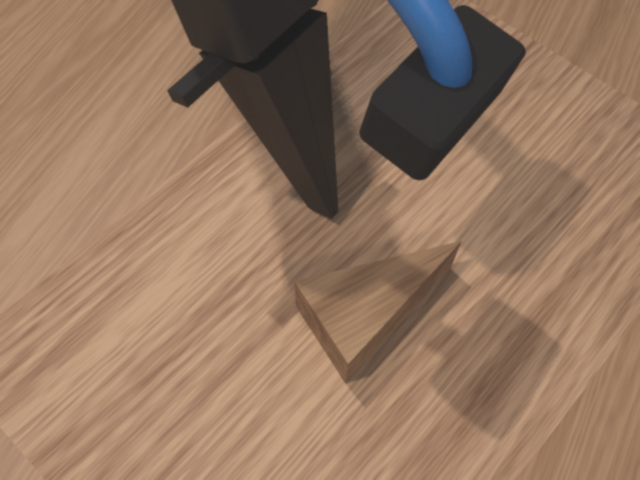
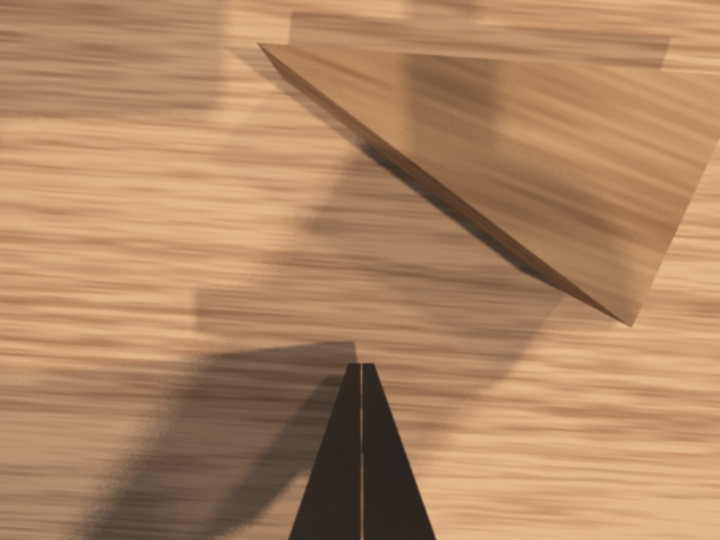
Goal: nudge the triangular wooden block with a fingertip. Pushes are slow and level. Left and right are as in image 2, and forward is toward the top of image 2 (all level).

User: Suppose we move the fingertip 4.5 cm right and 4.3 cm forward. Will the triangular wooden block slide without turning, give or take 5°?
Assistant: No
